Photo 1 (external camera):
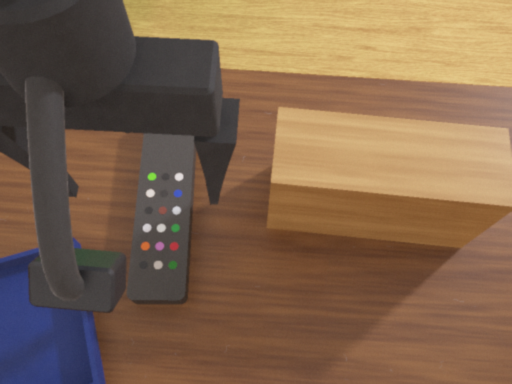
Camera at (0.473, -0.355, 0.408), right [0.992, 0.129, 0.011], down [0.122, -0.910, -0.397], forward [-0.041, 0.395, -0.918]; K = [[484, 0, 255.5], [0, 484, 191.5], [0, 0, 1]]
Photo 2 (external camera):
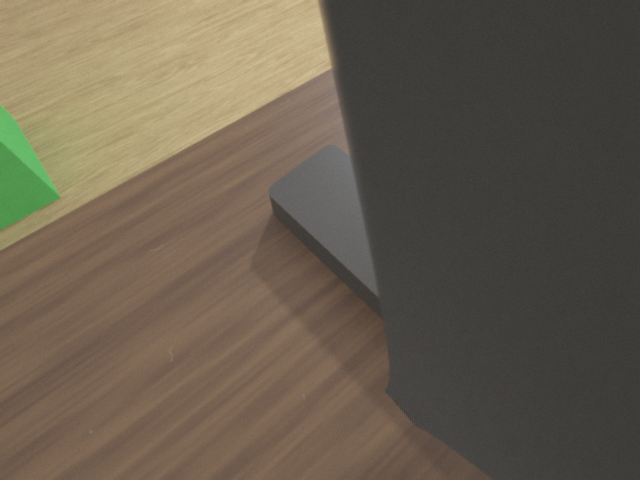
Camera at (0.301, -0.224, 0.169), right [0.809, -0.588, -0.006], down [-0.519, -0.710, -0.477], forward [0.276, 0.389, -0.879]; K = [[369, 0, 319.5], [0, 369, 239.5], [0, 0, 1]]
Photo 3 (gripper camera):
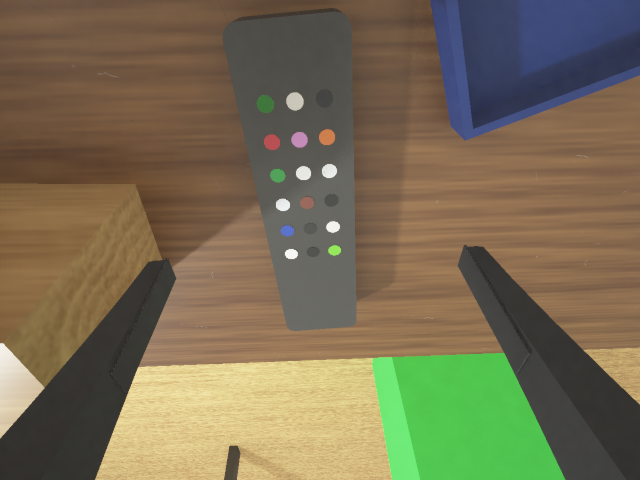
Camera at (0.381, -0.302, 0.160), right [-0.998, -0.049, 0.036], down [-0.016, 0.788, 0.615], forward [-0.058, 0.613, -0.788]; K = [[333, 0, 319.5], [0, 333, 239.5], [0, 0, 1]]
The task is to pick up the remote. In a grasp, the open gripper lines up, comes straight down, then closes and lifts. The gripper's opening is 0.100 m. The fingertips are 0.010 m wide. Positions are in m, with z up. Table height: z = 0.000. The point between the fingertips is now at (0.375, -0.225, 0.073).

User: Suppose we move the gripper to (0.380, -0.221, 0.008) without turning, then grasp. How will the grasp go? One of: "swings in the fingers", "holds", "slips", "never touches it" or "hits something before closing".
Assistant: holds

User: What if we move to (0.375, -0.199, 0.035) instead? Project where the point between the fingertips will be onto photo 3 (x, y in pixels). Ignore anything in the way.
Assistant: (312, 249)

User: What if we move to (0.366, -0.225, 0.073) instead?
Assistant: (342, 262)

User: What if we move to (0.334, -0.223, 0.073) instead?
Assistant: (433, 267)

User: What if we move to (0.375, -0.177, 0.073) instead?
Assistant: (312, 344)
